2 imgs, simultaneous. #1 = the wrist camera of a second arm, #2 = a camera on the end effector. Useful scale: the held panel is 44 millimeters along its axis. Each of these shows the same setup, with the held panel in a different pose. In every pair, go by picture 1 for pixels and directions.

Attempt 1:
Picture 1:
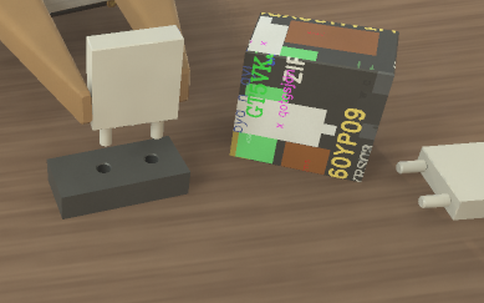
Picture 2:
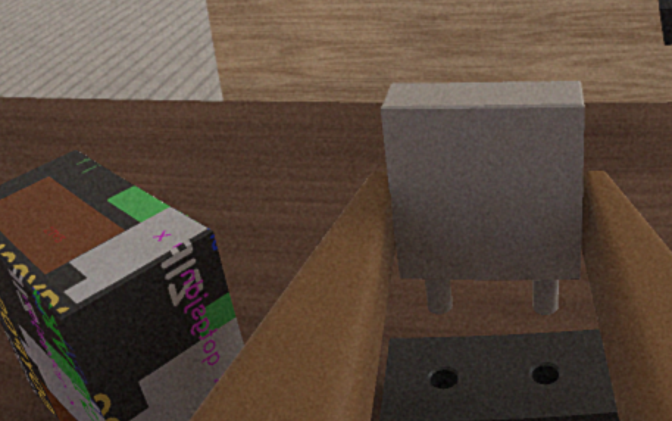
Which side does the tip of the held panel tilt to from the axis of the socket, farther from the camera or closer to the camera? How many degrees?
0°
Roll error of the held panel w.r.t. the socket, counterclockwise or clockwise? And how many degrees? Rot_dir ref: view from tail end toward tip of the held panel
4° clockwise
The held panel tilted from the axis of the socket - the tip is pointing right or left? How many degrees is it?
0°
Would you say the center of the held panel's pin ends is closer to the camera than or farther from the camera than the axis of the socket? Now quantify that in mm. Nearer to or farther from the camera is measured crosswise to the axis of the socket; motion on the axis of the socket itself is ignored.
3.3 mm closer

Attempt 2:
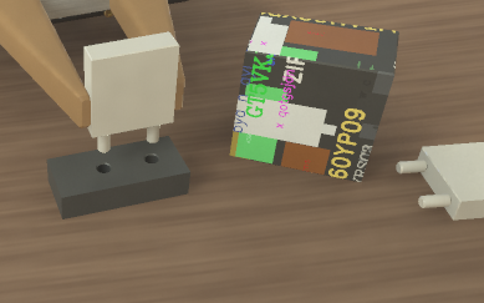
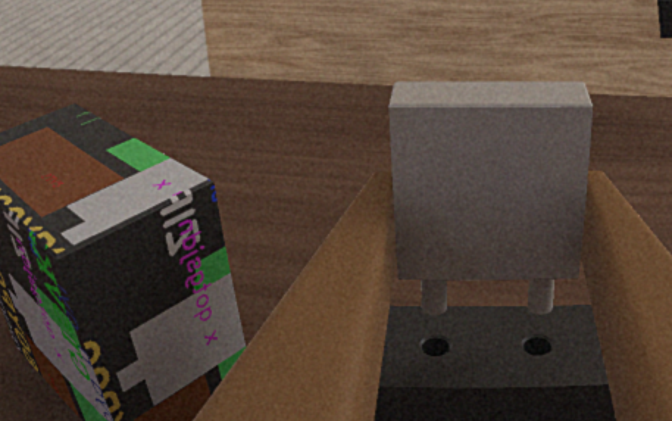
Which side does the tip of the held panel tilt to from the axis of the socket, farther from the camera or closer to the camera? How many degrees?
0°
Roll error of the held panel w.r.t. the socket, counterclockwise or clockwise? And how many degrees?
0°
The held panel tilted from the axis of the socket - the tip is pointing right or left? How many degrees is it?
0°
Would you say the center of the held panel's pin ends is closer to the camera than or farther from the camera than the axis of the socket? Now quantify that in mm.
0.0 mm

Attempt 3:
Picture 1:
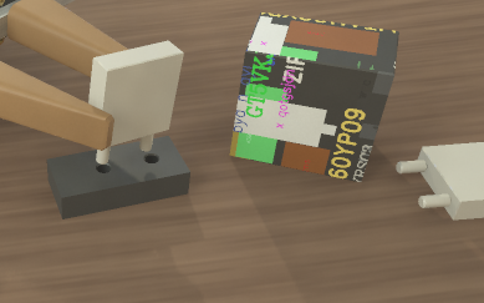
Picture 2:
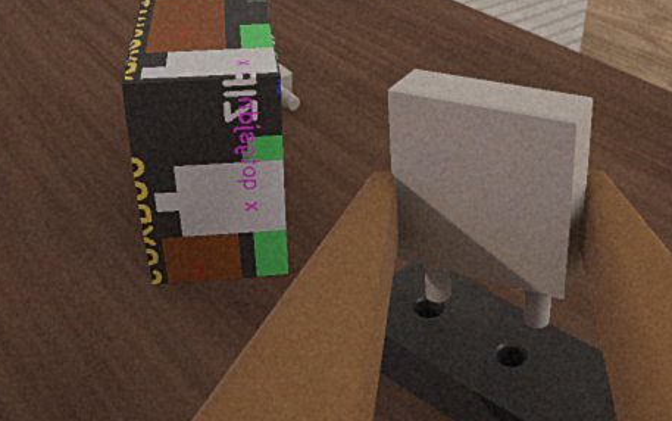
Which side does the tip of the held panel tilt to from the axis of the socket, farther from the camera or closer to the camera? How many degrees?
2° closer
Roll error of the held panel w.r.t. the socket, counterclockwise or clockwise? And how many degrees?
14° counterclockwise
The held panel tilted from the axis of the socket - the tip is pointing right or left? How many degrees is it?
6° left
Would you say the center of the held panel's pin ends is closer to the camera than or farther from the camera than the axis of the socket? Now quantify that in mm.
2.2 mm closer

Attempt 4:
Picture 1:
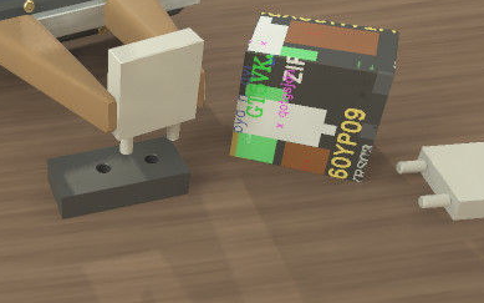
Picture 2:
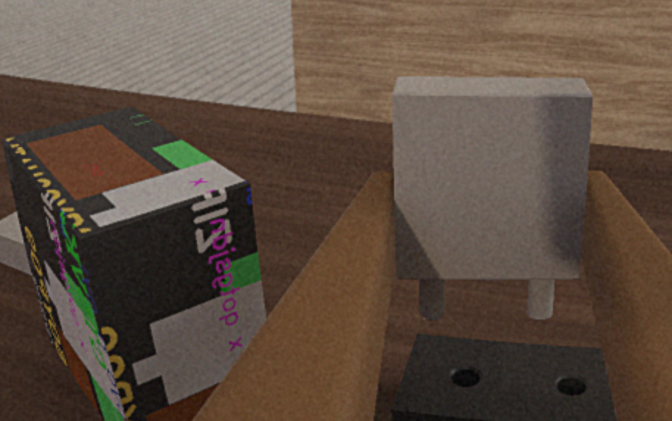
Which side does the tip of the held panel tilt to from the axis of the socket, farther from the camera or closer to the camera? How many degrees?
1° farther
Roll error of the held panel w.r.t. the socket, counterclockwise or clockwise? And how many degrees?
8° counterclockwise
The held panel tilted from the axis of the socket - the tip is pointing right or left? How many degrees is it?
0°
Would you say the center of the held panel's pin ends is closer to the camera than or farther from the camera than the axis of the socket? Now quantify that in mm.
1.9 mm closer
